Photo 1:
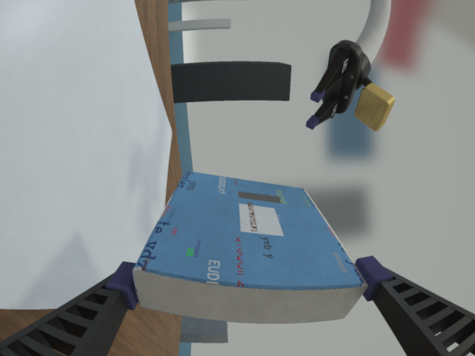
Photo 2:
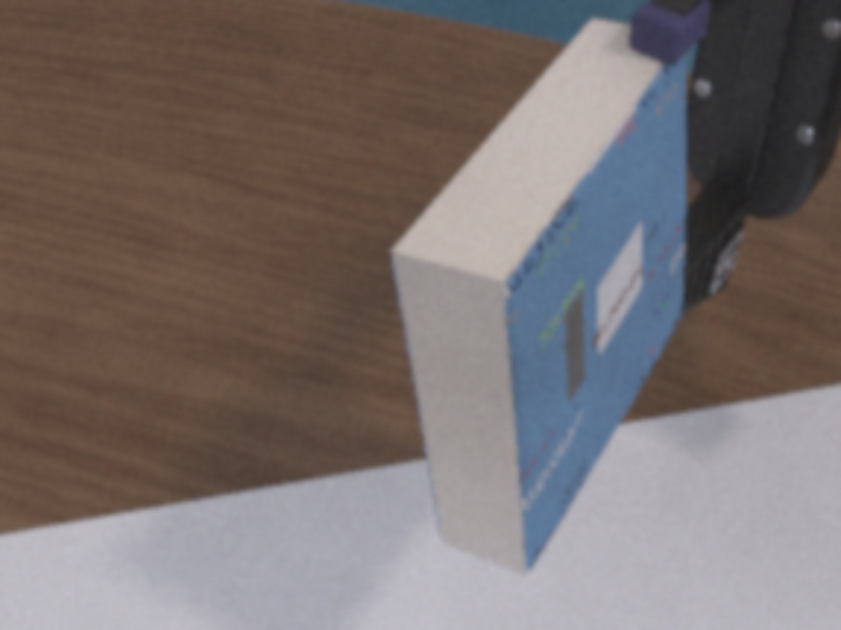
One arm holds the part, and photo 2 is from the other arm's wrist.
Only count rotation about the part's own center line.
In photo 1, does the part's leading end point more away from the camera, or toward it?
Away
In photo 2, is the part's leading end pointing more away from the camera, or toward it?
Toward
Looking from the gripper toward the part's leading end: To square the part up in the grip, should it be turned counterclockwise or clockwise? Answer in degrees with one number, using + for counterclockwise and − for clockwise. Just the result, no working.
9
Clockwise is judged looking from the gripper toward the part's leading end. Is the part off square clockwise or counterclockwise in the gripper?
Clockwise
